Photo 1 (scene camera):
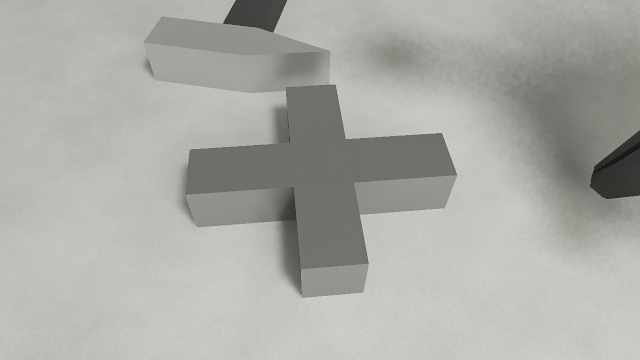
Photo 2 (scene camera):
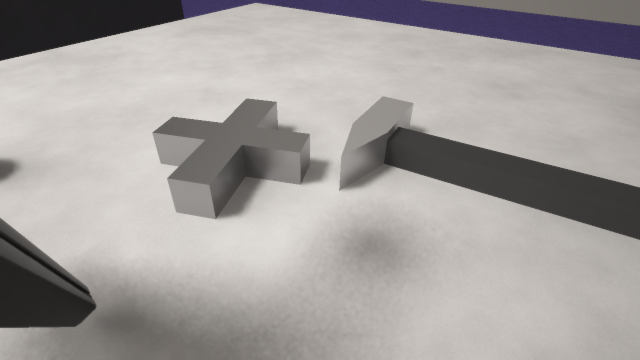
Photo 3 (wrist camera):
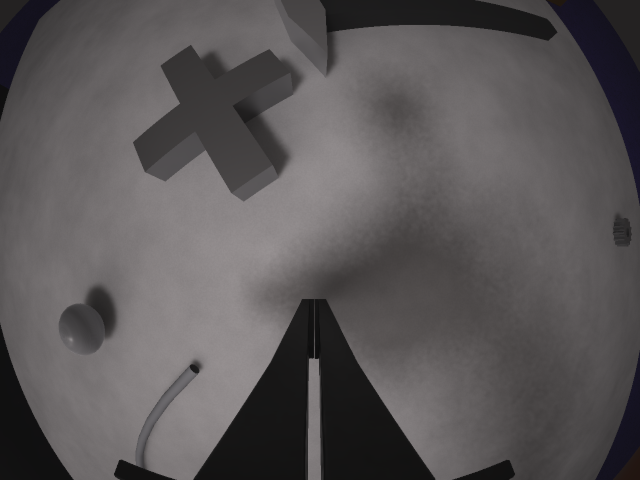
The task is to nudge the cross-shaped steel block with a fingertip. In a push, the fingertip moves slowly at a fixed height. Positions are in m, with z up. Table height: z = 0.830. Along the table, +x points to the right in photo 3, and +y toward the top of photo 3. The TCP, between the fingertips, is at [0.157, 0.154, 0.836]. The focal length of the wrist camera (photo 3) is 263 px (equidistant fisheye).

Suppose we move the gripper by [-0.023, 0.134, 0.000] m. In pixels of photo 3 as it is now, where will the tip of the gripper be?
[274, 53]

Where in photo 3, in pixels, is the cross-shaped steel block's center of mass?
[212, 113]

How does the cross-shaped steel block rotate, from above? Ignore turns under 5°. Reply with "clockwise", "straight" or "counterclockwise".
counterclockwise

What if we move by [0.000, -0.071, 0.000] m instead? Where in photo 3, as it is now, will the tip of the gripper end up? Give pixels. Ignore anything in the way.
[314, 429]
